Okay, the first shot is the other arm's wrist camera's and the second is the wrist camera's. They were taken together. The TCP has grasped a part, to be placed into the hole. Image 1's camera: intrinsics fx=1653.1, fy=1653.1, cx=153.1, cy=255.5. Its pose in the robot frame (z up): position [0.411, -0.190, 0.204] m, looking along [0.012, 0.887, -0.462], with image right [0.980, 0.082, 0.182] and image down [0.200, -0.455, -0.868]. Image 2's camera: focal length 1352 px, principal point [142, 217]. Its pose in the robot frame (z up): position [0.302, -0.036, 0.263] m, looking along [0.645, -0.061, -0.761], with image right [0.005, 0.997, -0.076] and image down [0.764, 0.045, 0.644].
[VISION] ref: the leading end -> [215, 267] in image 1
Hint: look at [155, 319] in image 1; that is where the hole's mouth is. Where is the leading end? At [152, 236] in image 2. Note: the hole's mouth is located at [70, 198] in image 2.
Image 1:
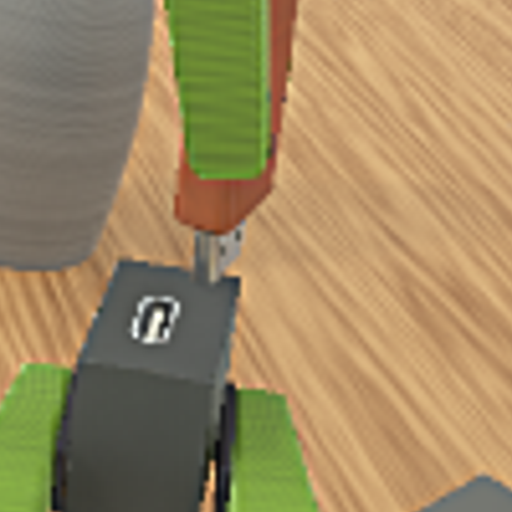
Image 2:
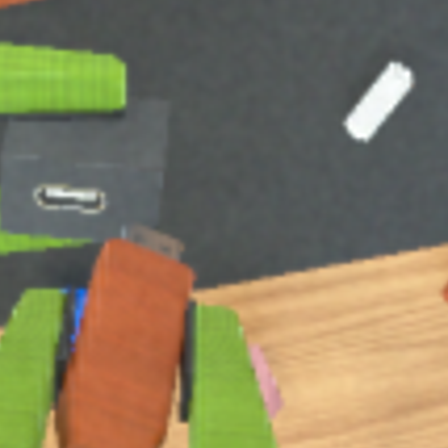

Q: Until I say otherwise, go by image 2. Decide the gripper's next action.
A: Swing the part's tail end 4 degrees to the right, pivoting on its leading end. Twist it 17 degrees anticlockwise, as seen from its tail end. Shift the part 11.3 mm to the left and 3.8 mm nearer to the camera. Then slide it straight in.

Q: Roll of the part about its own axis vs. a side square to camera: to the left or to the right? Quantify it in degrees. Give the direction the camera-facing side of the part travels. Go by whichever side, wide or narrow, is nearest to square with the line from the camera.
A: Right, 12 degrees

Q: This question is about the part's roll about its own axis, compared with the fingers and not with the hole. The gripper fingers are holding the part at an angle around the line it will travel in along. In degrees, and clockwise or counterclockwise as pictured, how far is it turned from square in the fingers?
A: 17 degrees, clockwise

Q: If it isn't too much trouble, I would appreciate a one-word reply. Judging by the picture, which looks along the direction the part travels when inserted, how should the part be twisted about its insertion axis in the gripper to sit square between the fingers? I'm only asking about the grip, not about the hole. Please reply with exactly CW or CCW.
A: CCW
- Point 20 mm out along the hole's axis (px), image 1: [177, 121]
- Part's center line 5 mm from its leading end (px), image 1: [221, 223]
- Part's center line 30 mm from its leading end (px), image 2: [118, 388]
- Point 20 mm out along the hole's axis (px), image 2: [53, 293]
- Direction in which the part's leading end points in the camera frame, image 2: [0.13, -0.56, 0.81]
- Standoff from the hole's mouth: 0.9 mm
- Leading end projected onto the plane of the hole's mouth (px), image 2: [152, 232]
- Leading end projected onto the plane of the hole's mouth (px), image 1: [214, 274]

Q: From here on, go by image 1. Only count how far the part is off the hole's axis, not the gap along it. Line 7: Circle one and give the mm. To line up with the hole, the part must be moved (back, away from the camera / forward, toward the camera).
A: Forward, toward the camera, 10.7 mm
